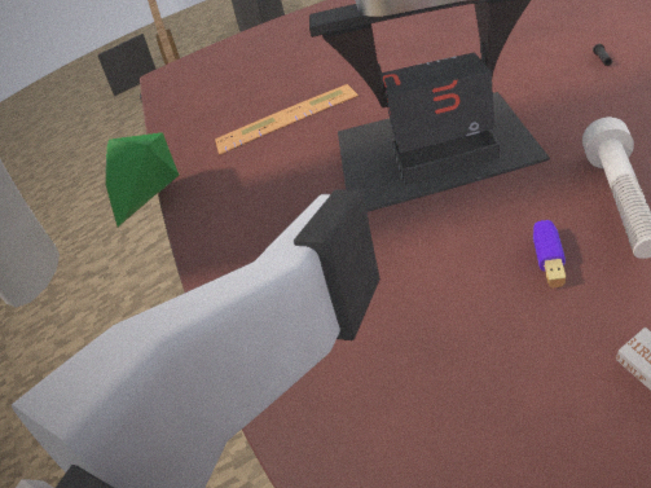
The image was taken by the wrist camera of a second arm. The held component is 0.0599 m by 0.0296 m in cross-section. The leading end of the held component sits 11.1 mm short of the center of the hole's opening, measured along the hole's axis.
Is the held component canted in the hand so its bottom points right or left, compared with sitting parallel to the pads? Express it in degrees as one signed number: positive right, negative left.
0
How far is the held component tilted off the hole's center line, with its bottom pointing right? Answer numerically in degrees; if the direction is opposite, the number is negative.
0
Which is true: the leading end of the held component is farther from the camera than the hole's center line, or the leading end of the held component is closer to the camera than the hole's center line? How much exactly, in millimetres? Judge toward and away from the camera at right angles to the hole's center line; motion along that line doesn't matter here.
0.0 mm
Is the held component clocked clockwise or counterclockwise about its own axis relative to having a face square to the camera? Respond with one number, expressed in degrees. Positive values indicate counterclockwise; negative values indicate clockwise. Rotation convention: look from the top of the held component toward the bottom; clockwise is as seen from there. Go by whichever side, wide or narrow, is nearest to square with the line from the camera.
11
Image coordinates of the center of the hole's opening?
[444, 142]
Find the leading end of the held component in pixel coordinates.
[442, 128]
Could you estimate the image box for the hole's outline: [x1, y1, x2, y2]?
[394, 119, 497, 168]
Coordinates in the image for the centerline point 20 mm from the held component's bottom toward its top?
[438, 100]
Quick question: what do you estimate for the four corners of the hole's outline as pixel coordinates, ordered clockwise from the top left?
[394, 141], [481, 119], [497, 143], [403, 168]
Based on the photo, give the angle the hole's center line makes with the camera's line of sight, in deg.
54
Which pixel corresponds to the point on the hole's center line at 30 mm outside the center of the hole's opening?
[438, 102]
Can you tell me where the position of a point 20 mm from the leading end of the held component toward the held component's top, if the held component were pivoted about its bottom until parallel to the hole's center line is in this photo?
[438, 100]
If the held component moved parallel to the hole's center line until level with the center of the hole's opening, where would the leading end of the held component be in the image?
[444, 142]
